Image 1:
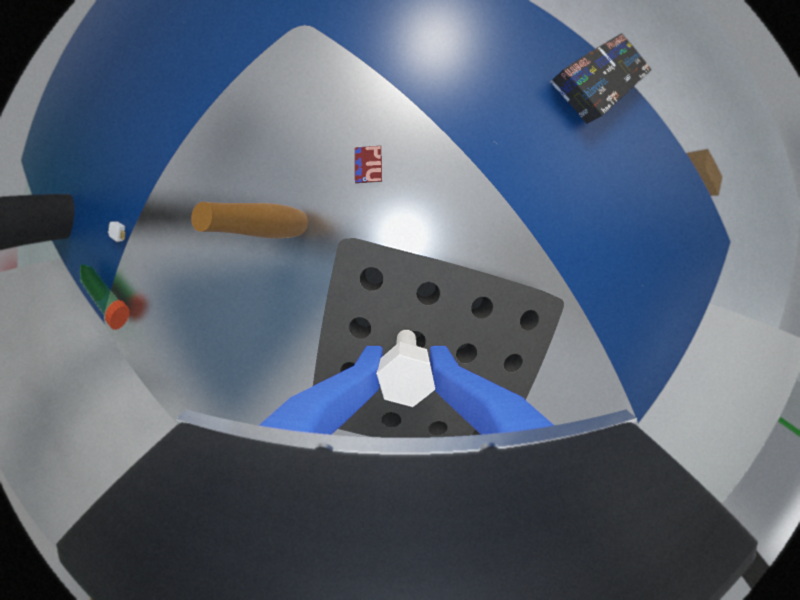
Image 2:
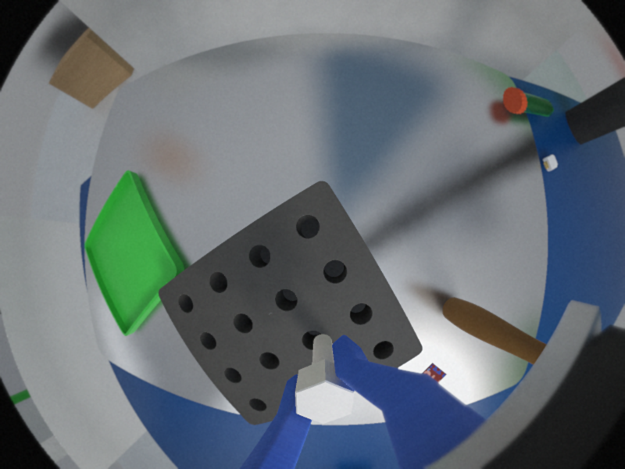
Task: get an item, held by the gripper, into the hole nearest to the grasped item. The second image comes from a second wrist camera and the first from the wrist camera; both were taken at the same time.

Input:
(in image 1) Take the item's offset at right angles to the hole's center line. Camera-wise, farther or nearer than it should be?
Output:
Nearer
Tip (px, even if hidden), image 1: (406, 338)
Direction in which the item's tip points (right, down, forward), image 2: [0.00, 0.02, 1.00]
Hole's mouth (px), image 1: (414, 341)
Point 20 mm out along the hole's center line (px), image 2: (310, 356)
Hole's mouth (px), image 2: (312, 340)
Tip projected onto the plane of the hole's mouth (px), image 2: (322, 339)
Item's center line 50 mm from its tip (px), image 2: (324, 398)
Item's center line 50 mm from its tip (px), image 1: (406, 378)
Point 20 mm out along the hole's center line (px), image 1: (416, 356)
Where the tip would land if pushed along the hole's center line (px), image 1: (406, 336)
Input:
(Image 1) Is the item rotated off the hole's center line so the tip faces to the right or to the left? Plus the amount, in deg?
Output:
0°
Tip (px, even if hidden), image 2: (322, 341)
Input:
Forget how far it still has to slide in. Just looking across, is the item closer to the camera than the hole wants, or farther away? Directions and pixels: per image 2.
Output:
closer
